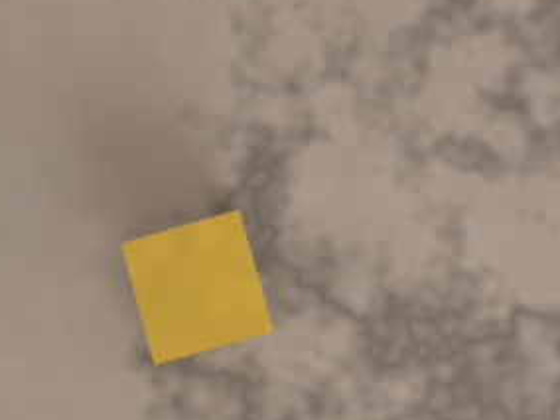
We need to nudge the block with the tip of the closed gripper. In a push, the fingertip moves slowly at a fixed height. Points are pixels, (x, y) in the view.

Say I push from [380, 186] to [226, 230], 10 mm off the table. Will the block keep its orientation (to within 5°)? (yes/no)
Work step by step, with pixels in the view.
In the view, it goes mostly left.
The center of mass is at [199, 286].
The push's line passes above the center of mass.
Pushing left, above the center of mass, turns it counterclockwise.
Answer: no
